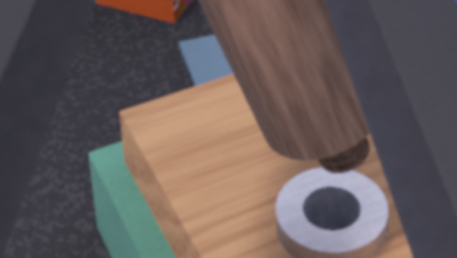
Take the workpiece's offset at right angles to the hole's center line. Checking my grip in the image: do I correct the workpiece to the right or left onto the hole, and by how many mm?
Left, 2.3 mm
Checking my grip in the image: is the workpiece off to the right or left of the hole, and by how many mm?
Right, 2.3 mm
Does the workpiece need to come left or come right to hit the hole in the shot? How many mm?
Left, 2.3 mm
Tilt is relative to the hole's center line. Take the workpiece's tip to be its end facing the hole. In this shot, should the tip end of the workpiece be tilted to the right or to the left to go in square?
It should be tilted to the left.
